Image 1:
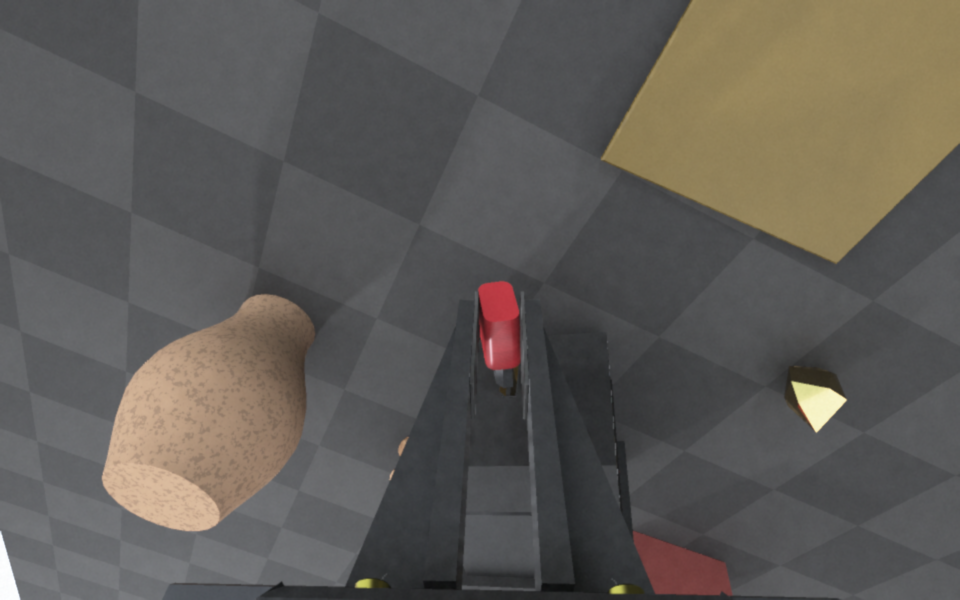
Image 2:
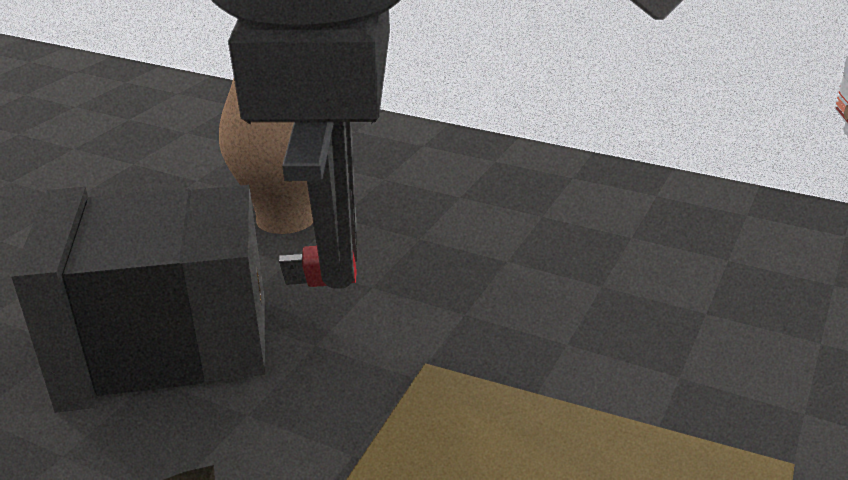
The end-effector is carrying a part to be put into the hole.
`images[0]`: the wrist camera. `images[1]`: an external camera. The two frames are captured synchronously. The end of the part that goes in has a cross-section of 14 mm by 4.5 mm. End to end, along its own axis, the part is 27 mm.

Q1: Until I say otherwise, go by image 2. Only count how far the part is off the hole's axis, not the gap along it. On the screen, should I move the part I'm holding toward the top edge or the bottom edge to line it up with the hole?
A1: bottom

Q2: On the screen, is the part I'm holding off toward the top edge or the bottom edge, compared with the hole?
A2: top

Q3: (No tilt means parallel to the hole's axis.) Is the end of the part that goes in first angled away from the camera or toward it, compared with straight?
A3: away

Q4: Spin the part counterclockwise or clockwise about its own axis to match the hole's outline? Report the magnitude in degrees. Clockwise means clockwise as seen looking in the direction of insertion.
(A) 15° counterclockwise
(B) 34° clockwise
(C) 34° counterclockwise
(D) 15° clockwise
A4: D

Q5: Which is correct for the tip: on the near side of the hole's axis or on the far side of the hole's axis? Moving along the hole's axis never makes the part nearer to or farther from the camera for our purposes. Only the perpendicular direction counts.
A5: Near side

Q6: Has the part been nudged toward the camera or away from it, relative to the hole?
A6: Toward it
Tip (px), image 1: (501, 370)
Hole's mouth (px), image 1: (509, 378)
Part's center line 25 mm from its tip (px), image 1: (498, 307)
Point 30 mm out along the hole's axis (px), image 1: (491, 303)
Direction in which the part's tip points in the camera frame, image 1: [0.05, 0.75, 0.66]
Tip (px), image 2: (282, 268)
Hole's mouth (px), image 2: (258, 284)
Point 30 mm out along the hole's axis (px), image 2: (336, 276)
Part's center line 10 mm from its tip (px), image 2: (308, 266)
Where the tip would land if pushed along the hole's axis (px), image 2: (257, 271)
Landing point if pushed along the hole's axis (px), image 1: (506, 392)

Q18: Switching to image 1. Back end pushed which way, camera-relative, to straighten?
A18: Away from the camera.

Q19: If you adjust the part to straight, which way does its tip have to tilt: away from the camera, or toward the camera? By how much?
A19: Toward the camera, 6 degrees

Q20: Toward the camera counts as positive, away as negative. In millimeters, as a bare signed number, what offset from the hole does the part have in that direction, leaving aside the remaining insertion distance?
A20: 5.6
